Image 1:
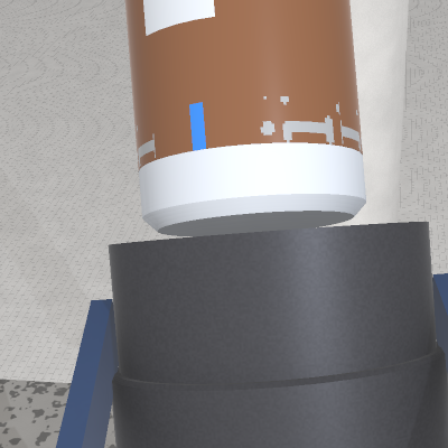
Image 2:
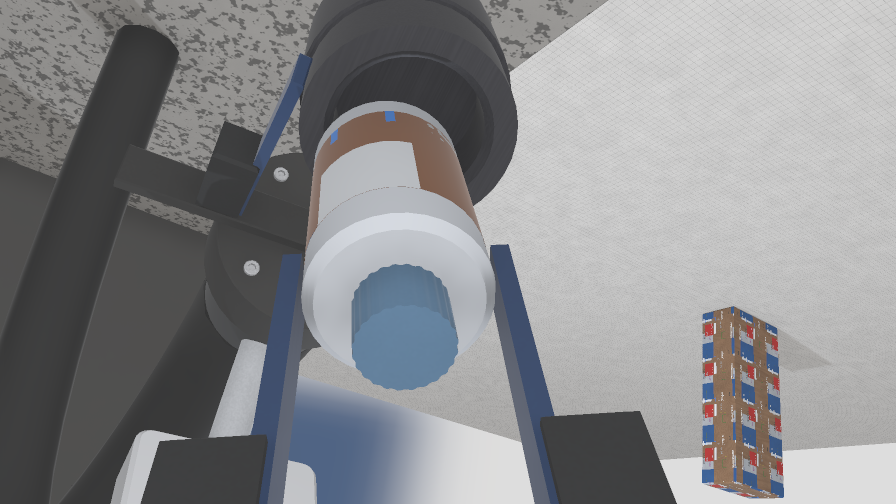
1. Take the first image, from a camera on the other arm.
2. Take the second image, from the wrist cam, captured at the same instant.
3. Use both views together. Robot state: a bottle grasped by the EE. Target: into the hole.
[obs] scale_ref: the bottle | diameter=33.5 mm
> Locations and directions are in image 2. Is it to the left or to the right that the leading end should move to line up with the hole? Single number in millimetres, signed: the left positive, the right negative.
-6.0
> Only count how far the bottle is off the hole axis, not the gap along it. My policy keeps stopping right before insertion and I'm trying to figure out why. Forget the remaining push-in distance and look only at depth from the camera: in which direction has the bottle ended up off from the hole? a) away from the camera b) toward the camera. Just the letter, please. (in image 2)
a
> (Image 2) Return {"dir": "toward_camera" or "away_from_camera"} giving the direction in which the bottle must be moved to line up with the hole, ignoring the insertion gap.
{"dir": "toward_camera"}
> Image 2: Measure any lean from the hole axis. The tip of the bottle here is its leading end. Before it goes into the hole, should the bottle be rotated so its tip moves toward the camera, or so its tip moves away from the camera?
It should be rotated so its tip moves toward the camera.
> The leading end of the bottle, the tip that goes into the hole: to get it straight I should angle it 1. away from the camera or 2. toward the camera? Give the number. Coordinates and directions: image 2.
2
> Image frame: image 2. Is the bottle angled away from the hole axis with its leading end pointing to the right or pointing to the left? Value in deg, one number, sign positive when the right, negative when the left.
-2
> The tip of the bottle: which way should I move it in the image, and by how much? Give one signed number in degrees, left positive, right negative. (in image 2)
-2°
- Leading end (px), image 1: [256, 224]
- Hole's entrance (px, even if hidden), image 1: [269, 233]
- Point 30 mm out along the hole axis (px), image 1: [255, 45]
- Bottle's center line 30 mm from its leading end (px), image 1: [240, 27]
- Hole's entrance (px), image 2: [409, 134]
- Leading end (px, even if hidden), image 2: [386, 166]
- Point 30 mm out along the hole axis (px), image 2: [415, 199]
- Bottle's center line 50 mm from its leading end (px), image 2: [398, 278]
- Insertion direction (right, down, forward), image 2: [-0.09, -0.57, 0.81]
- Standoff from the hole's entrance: 1.3 mm
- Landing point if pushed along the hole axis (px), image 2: [386, 163]
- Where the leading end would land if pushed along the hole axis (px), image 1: [257, 233]
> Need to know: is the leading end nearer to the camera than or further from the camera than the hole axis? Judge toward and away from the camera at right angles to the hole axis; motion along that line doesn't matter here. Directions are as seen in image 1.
Nearer
